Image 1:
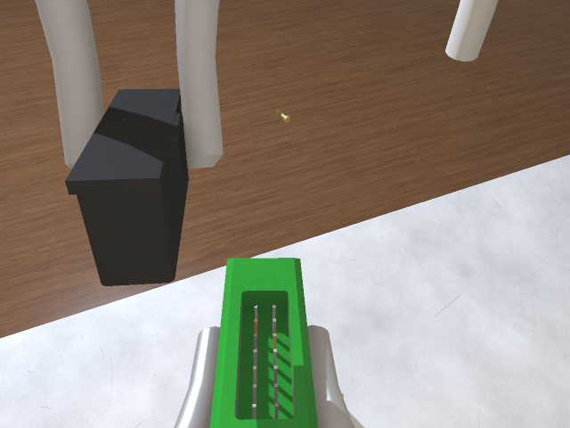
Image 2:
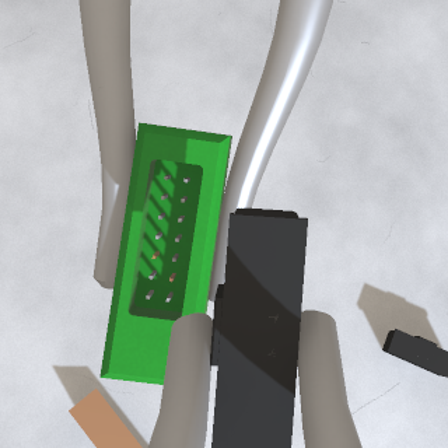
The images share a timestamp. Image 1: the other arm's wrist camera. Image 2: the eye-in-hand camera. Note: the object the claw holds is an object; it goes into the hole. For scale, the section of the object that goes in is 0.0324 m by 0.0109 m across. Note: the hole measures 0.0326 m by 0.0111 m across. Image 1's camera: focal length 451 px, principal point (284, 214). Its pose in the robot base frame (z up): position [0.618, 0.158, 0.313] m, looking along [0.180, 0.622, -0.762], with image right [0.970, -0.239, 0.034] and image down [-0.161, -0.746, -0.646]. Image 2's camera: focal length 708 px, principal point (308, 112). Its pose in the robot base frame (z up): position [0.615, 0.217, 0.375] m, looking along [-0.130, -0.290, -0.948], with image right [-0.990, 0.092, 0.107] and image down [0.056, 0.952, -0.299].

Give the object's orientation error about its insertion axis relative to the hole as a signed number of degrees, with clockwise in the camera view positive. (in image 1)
-4°
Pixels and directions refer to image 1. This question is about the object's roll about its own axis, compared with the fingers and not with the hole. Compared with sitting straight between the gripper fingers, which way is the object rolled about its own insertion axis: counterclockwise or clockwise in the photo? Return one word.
clockwise
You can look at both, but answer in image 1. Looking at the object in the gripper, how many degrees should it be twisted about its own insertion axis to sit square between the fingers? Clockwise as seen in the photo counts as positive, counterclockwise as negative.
-5°
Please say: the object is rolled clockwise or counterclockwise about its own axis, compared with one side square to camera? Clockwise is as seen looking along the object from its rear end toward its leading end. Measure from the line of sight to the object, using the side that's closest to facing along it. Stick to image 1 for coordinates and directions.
Clockwise
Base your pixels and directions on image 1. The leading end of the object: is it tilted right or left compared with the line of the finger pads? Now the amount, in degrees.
0°
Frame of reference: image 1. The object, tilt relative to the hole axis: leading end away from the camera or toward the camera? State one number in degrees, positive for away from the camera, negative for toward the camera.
0
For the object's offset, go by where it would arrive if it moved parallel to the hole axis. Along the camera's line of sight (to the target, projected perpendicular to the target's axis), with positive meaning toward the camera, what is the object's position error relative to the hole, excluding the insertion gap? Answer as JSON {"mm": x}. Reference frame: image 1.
{"mm": -7.2}
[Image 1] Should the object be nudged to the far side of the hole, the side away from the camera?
No
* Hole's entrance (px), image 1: (265, 345)
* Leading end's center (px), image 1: (152, 223)
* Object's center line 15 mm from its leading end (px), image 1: (139, 146)
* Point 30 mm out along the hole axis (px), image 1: (265, 229)
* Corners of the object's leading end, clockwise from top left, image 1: (135, 179), (189, 177), (174, 283), (99, 288)
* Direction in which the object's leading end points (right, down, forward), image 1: [-0.02, 0.83, 0.56]
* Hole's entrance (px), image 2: (166, 239)
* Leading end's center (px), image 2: (259, 304)
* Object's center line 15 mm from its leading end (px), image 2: (259, 328)
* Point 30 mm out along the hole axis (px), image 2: (142, 266)
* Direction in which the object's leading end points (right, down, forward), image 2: [-0.07, 0.03, 1.00]
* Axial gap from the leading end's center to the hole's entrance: 28.2 mm
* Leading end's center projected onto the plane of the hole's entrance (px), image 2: (259, 272)
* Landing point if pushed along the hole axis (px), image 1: (170, 331)
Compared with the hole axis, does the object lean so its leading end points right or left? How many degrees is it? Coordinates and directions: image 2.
0°
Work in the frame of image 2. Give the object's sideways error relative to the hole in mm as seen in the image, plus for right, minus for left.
+19.4 mm
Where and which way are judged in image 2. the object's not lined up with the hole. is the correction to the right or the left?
to the left
